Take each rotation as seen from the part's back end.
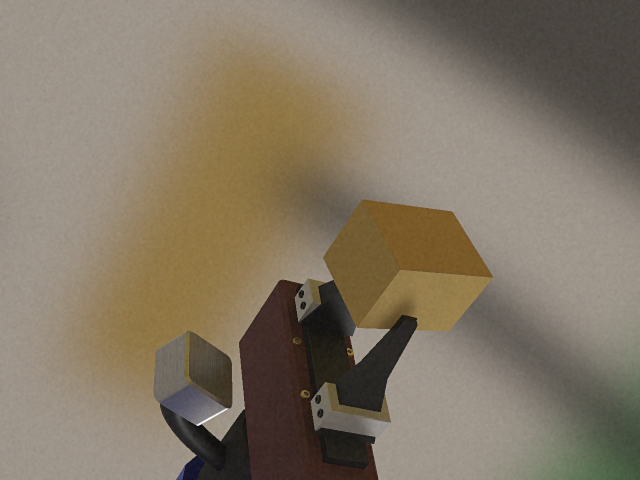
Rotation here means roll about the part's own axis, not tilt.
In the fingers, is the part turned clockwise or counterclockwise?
clockwise

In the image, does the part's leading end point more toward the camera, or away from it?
toward
